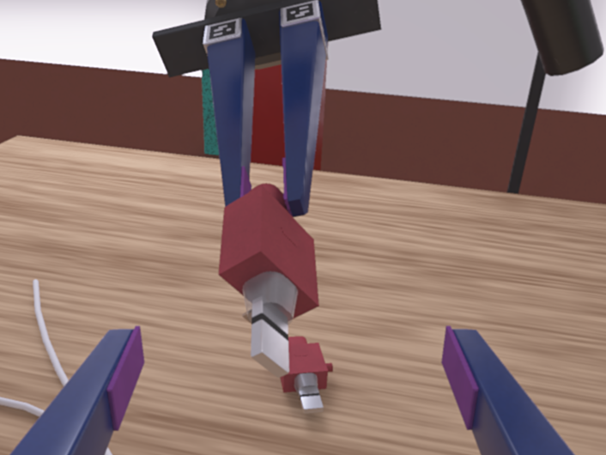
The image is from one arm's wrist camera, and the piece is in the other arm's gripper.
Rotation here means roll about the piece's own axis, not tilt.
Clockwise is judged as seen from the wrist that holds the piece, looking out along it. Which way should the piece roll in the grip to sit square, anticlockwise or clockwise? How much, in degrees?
23 degrees anticlockwise

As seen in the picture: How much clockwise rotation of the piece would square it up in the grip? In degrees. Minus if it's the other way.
+23

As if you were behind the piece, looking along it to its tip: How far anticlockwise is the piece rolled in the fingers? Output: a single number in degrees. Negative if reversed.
-23

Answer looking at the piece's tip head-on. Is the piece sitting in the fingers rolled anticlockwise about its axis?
yes
